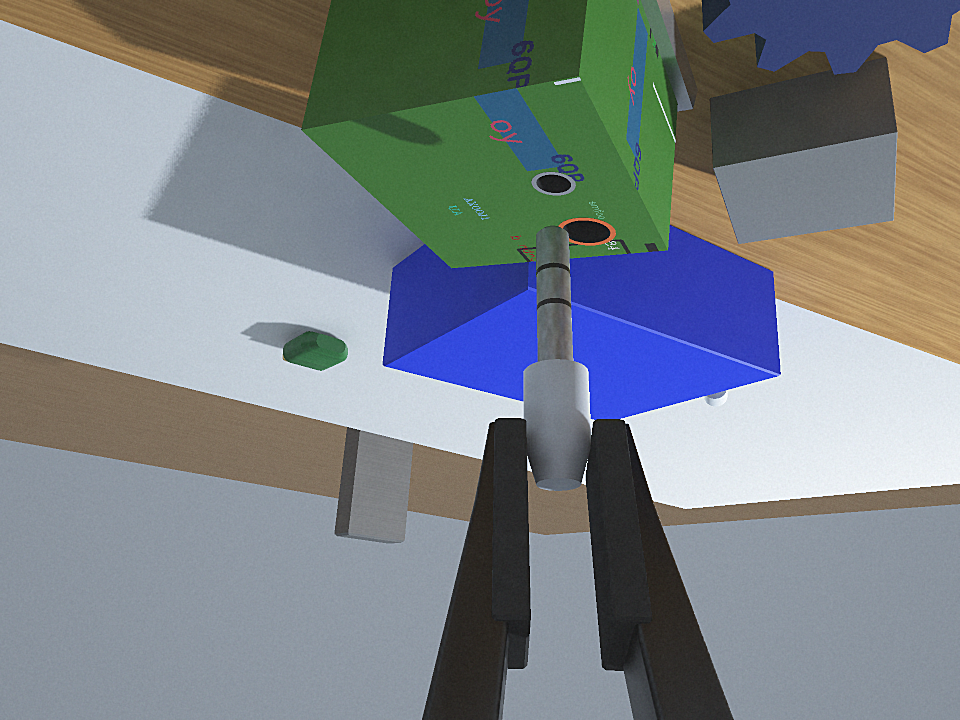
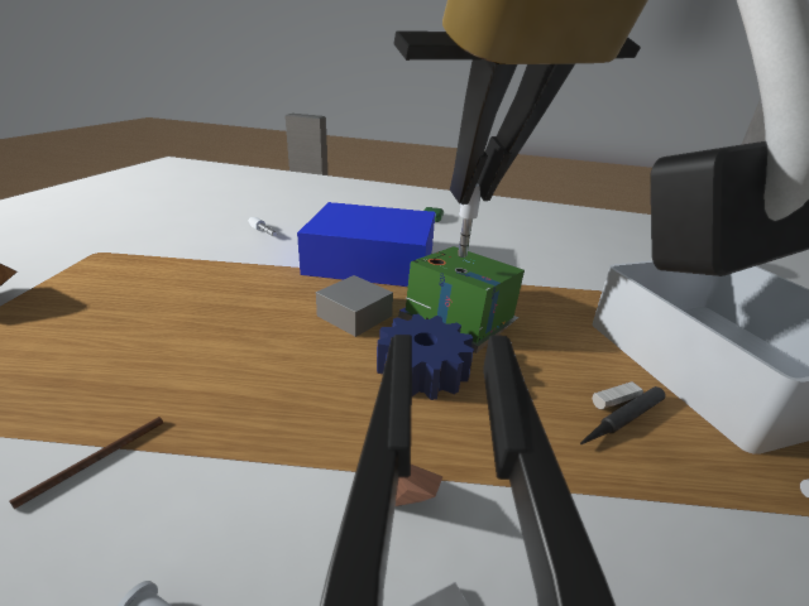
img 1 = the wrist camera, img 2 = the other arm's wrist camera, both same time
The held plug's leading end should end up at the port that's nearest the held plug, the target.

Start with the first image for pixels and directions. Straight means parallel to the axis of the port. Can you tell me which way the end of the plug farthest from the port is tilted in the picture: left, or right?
Right
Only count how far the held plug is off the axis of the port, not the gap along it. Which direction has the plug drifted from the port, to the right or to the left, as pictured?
It has drifted to the right.
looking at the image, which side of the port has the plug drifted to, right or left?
right
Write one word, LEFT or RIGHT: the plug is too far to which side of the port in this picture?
RIGHT
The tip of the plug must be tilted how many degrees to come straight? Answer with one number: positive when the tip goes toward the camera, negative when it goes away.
+8°
